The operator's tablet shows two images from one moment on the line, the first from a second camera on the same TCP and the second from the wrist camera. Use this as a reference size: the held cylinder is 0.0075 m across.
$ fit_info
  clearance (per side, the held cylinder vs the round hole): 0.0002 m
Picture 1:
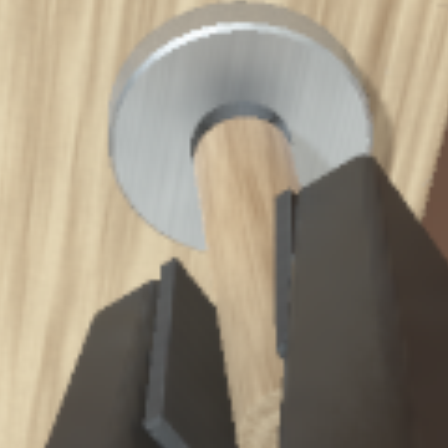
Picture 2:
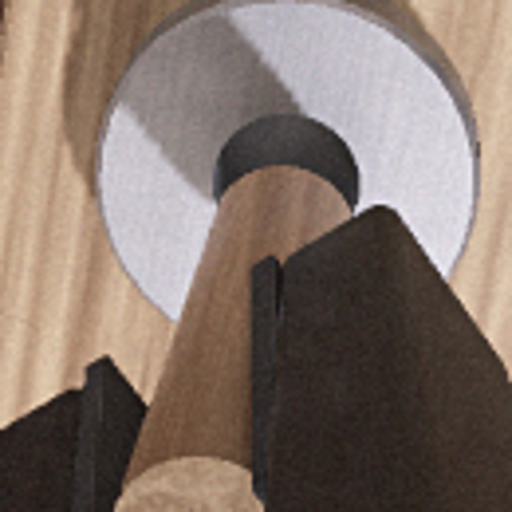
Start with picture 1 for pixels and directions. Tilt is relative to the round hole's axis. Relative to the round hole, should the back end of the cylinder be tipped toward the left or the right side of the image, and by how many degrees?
Toward the left side, 3 degrees
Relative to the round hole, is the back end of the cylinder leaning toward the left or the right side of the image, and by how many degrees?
Toward the right side, 3 degrees
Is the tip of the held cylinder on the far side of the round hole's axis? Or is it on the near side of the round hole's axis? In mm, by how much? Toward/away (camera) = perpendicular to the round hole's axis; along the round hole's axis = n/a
1.2 mm to the near side
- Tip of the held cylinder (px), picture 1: [243, 161]
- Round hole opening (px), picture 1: [241, 146]
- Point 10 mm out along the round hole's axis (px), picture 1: [248, 213]
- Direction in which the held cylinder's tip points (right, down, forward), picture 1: [-0.11, -0.54, 0.83]
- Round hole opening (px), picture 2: [286, 184]
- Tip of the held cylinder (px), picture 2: [283, 233]
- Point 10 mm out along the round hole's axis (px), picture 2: [276, 248]
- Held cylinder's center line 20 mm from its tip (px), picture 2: [241, 391]
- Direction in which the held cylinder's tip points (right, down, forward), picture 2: [0.11, -0.43, 0.90]
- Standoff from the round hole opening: 4.4 mm
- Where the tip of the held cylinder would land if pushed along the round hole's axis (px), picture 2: [287, 206]
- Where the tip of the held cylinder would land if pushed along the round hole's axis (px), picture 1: [240, 133]
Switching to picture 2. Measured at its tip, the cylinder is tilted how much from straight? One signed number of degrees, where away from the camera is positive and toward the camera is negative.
-2°
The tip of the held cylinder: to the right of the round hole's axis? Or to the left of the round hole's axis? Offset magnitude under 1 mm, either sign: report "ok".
ok
